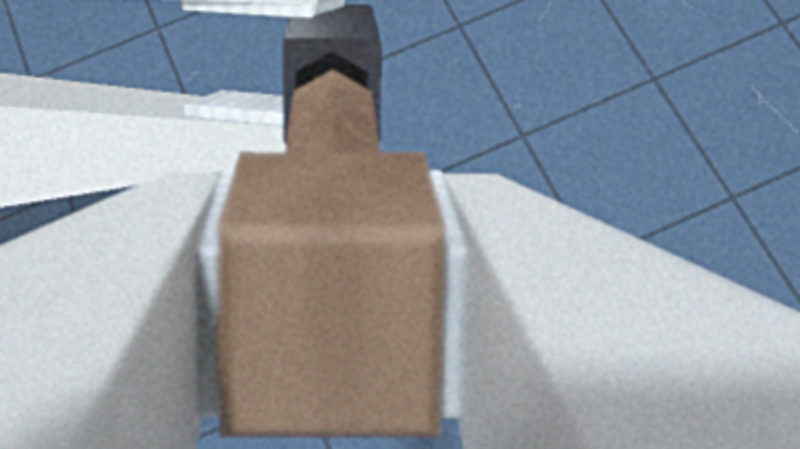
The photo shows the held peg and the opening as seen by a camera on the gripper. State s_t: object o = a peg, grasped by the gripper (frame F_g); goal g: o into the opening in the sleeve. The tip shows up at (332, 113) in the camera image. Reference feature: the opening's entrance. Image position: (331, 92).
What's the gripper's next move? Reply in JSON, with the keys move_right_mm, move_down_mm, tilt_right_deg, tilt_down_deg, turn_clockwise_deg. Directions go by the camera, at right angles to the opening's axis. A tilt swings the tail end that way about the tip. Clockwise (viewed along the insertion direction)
{"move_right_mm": -0.1, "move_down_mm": 0.0, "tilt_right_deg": 0, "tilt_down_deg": 0, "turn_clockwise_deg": 0}
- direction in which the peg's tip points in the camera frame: [-0.02, -0.19, 0.98]
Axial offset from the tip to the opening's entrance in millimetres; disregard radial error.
Hard to tell when looking along the axis: roughly 3 to 21 mm. A look from the side would settle it.
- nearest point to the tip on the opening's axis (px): (331, 113)
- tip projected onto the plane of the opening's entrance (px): (332, 92)
